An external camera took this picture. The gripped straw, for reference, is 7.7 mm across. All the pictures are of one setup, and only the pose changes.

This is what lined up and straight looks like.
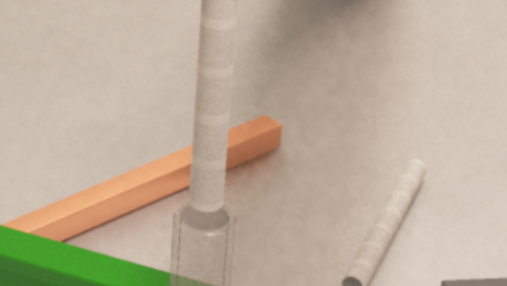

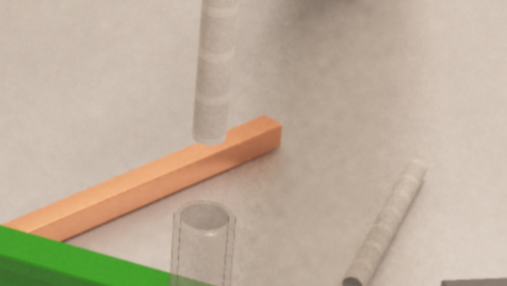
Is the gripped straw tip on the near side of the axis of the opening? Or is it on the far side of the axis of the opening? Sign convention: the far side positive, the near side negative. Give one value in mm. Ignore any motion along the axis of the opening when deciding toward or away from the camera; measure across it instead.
+4.8
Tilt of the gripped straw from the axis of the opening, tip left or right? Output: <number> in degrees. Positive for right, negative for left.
-1
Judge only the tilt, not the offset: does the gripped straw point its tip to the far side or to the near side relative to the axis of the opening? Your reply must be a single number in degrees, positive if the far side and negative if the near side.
+7
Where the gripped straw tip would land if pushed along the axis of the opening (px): (204, 205)

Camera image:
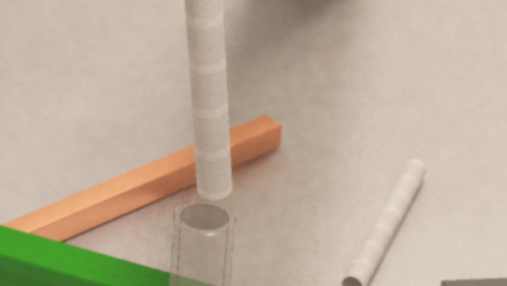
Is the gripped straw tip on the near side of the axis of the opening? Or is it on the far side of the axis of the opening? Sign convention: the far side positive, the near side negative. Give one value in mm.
-3.1
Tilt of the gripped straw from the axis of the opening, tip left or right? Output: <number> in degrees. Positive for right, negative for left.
+6
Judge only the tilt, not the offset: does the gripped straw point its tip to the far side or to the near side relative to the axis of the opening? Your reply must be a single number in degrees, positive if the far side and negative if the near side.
+8
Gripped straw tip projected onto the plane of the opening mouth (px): (212, 224)

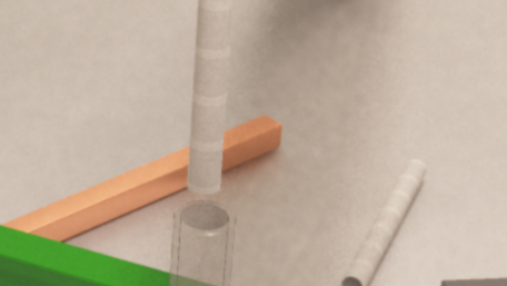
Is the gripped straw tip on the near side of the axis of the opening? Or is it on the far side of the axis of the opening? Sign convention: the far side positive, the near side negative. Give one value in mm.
+10.1
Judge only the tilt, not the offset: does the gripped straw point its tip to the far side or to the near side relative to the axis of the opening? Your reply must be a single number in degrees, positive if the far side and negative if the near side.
-3
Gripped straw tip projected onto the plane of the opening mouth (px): (203, 192)

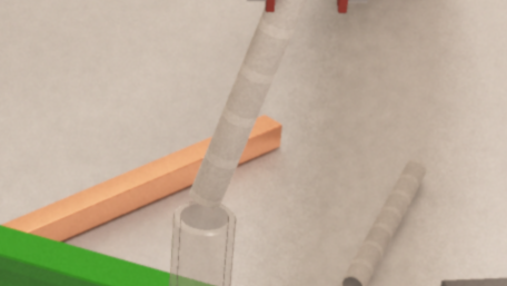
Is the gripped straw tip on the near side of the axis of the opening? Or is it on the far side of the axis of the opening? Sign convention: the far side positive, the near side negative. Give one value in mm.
+5.3
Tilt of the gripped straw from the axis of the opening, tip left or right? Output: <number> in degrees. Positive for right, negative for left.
-15
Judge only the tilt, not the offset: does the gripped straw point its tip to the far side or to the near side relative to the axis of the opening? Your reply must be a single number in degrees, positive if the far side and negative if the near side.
0
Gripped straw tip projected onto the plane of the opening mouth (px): (205, 204)

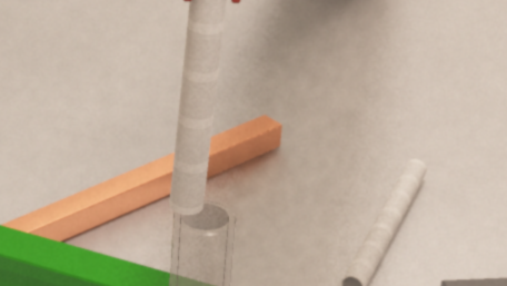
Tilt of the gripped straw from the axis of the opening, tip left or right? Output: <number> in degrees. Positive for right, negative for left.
-2
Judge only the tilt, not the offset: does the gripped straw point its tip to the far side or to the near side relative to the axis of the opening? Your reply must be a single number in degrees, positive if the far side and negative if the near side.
0
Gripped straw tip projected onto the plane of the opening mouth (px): (185, 215)

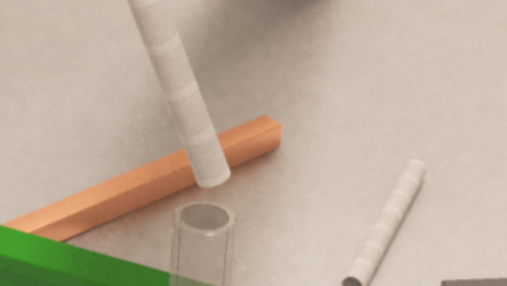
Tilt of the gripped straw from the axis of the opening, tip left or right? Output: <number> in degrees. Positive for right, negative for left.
+22
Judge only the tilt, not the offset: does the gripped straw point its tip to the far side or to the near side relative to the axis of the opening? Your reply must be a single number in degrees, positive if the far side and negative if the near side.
-2
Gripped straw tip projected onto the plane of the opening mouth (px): (211, 216)
